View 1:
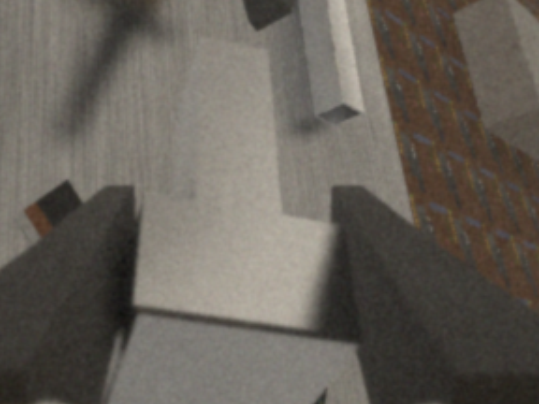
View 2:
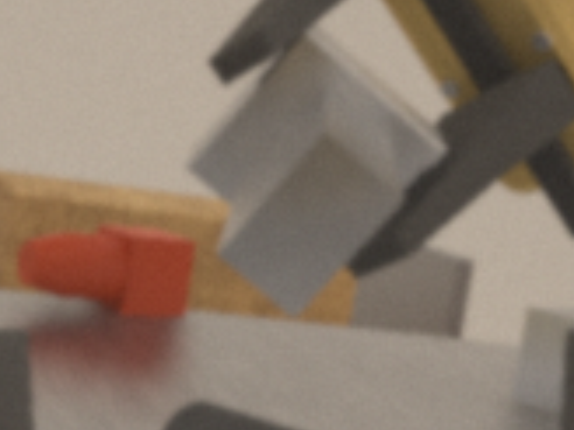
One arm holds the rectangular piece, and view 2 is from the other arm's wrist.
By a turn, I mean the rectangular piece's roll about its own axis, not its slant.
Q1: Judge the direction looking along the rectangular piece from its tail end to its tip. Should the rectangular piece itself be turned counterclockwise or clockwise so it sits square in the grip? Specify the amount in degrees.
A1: 15.4° counterclockwise

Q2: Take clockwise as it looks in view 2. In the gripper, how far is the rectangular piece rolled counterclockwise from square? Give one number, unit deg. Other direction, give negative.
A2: 15.4
